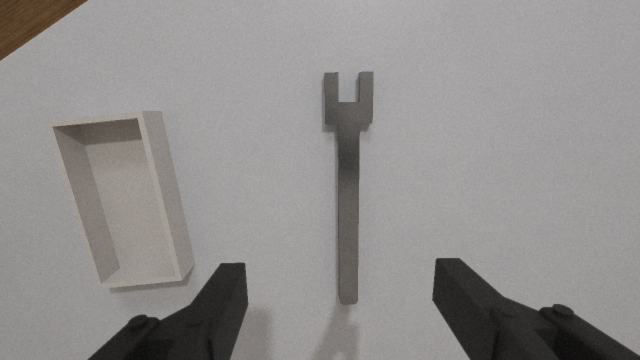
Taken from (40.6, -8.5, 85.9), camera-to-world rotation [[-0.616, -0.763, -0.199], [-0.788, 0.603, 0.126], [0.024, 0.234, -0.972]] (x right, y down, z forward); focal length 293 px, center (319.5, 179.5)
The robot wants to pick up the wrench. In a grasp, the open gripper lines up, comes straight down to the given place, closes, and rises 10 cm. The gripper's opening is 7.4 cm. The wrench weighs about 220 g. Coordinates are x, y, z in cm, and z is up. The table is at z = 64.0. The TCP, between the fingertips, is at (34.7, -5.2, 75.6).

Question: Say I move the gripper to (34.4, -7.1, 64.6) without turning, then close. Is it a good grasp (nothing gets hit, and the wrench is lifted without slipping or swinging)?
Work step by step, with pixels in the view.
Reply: Open fingertips: (299, 188) and (397, 186)
Their height above the table: 0.6 cm
Way in: clear.
The fingers overlap it by 0.3 cm from their tips.
Width at the pads: 1.4 cm
Once gripped, the pads press on it head-on.
Weight: about 220 g
Center of mass: (348, 187), 0.0 cm horizontally from the middle of where it's gripped
The pads can hold that.
Answer: Yes.

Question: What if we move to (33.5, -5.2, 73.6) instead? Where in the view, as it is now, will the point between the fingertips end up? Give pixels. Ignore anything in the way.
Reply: (353, 276)

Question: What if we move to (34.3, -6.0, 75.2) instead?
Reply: (361, 273)
